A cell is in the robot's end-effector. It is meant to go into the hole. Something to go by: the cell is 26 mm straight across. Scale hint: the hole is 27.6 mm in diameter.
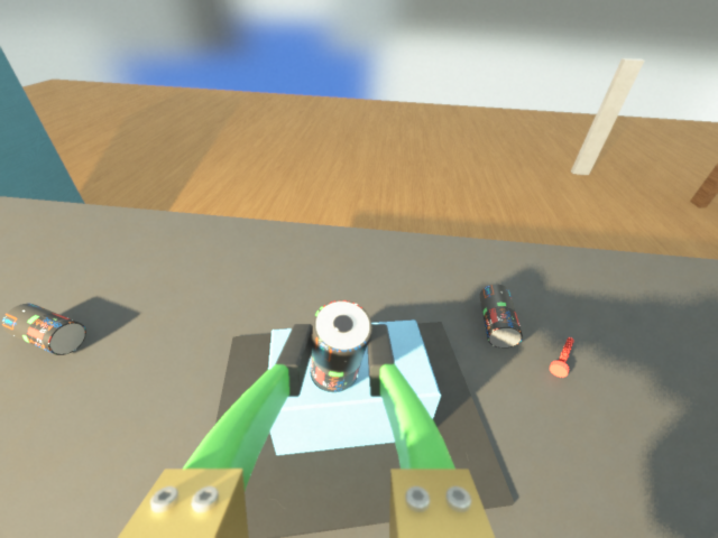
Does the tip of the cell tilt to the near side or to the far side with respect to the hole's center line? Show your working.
Tip at [334, 369]
50 mm back along its center line: [343, 324]
If it were straight, that would be at [333, 306]
The difference has a component of 16.7 px to the near side
At about 1.65 px/mm, that's 16.7 / 1.65 = 10.1 mm
Its top leans asin(10.1 / 50) = 12° that way, so its tip points to the far side
Answer: Far side
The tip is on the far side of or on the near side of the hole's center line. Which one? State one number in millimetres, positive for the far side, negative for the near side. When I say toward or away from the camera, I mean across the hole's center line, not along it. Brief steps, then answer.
Tip at [334, 369], hole at [334, 370]
Gap along the axis ≈ 4.5 mm
Pushed straight in, it lands at [334, 373]
Its miss has a component of 3.7 px to the near side
Scale that way ≈ 1.54 px/mm
Offset = 3.7 / 1.54 = 2.4 mm
Answer: -2.4
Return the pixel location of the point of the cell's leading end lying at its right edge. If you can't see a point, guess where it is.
[357, 369]
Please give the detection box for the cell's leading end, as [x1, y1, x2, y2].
[310, 347, 357, 392]
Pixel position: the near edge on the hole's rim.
[334, 392]
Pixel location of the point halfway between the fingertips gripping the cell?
[340, 336]
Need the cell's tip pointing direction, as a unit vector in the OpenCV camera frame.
[-0.13, 0.62, 0.77]
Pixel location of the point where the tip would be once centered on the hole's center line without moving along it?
[334, 365]
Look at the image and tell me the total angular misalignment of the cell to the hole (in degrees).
13°
